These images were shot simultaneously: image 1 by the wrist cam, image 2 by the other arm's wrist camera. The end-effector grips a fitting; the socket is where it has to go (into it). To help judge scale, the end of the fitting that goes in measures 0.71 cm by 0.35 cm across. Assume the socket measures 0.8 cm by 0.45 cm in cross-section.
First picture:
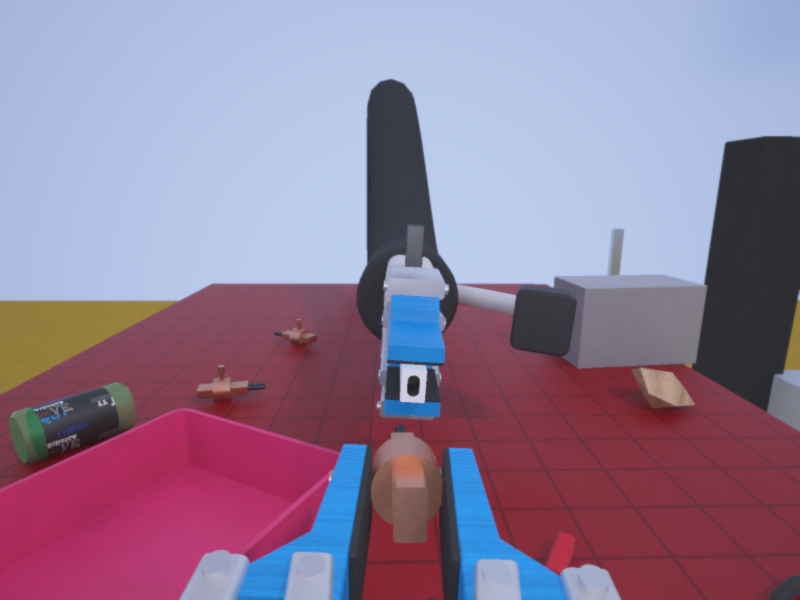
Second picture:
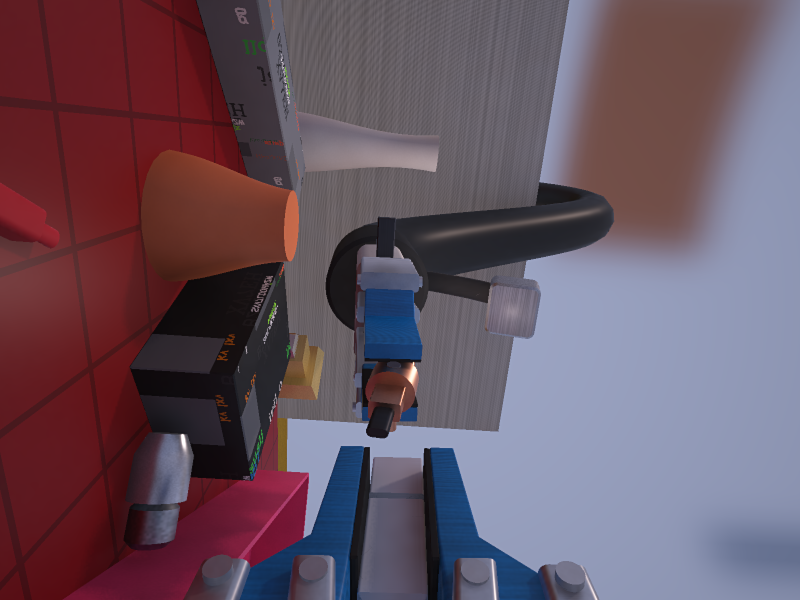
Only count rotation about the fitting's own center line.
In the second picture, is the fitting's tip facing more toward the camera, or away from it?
toward
